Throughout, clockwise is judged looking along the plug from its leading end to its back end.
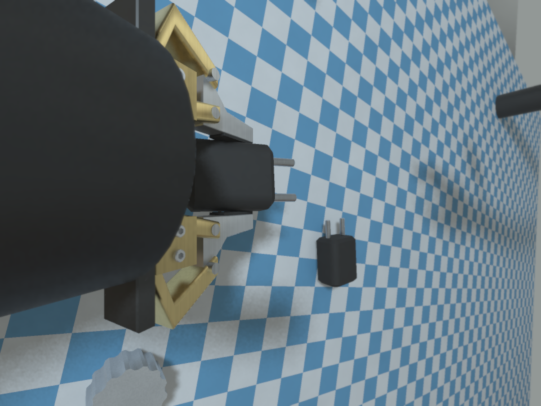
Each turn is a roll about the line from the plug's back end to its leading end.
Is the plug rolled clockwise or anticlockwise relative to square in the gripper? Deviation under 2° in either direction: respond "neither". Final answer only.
clockwise
